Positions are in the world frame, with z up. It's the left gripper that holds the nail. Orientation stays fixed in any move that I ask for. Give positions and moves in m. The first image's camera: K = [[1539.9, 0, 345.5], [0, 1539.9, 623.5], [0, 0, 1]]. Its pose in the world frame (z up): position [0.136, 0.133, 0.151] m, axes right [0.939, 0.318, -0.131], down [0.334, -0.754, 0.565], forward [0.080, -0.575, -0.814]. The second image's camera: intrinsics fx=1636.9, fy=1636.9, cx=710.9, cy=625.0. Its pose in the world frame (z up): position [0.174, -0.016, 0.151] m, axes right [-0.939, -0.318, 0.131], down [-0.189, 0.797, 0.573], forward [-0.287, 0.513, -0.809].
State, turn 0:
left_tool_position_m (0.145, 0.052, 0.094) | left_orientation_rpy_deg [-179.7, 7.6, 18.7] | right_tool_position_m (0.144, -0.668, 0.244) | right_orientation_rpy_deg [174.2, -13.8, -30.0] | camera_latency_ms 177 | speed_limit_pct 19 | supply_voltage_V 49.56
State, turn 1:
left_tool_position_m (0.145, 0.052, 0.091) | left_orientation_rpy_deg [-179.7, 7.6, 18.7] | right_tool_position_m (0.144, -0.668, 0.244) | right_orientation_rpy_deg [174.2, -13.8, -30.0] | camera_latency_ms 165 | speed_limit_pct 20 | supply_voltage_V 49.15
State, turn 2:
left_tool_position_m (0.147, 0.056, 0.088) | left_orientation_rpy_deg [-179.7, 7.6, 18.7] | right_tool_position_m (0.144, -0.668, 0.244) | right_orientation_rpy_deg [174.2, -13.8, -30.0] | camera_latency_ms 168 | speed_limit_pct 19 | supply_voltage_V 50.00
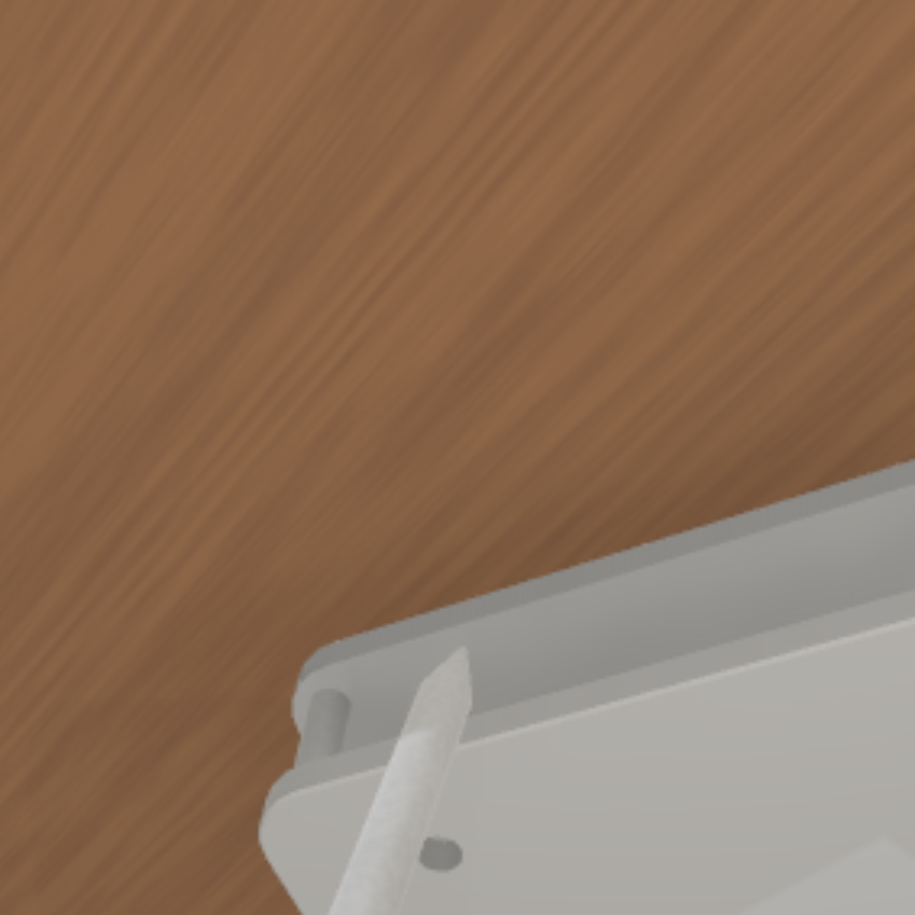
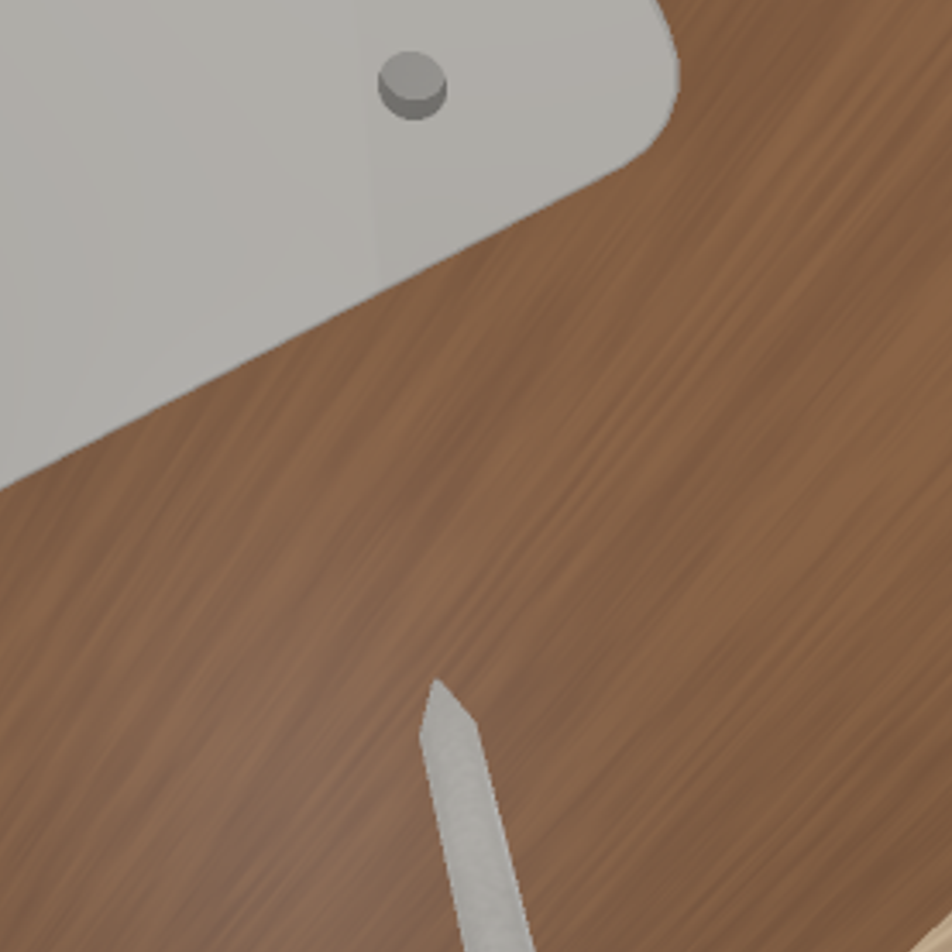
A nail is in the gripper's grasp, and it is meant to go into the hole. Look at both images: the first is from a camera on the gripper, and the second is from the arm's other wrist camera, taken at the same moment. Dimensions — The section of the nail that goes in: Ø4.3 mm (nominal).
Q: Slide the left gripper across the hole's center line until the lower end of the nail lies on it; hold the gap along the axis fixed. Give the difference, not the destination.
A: (0.011, -0.039, 0.000)
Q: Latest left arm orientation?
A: [-179.7, 7.6, 18.7]
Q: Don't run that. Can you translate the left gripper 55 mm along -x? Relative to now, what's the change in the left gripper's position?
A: (-0.055, 0.000, 0.000)
